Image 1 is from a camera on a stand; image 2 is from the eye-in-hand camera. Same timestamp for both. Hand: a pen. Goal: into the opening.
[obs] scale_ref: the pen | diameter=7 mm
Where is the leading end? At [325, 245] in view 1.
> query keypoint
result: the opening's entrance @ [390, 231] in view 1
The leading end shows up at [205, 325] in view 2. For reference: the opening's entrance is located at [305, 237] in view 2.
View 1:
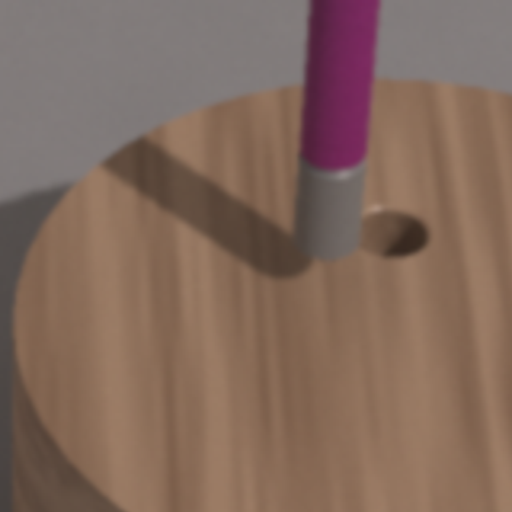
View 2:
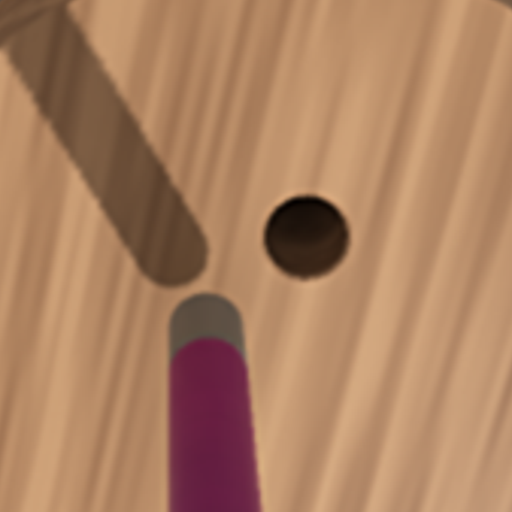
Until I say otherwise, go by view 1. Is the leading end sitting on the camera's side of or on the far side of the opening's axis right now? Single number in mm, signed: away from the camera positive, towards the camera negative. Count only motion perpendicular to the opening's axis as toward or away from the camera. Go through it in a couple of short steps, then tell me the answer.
View 1: leading end at [325, 245], opening at [390, 231]
View 2: leading end at [205, 325], opening at [305, 237]
Let g be the gap along the axis, d the offset away from view 1's camera, and s the offset to the right in view 1
s ≈ -6.6 mm
In view 1 it looks -2.0 mm out along the axis: 0.77 g + 0.64 d + 0.01 s = -2.0
In view 2 it looks 6.0 mm out along the axis: 0.3 g - 0.81 d + 0.5 s = 6.0
Solving: g = 5.4 mm, d = -9.5 mm
Answer: -9.5

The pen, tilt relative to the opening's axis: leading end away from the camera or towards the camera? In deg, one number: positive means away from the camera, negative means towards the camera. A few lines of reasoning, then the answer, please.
Leading end at [325, 245]
20 mm back along its center line: [337, 93]
If it were straight, that would be at [337, 93]
The difference has a component of 0.0 px away from the camera
At about 6.17 px/mm, that's 0.0 / 6.17 = 0.0 mm
Its back end leans asin(0.0 / 20) = 0° that way
Answer: 0

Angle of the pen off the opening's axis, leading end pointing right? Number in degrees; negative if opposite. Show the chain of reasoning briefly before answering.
Leading end at [325, 245]
20 mm back along its center line: [337, 93]
If it were straight, that would be at [337, 93]
The difference has a component of 0.0 px right
At about 10.0 px/mm, that's 0.0 / 10.0 = 0.0 mm
Its back end leans asin(0.0 / 20) = 0° that way
Answer: 0
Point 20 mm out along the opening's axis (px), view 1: [404, 83]
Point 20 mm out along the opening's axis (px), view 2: [320, 307]
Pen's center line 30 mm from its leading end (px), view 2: [212, 453]
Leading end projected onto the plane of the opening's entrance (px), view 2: [205, 305]
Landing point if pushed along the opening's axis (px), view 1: [322, 284]
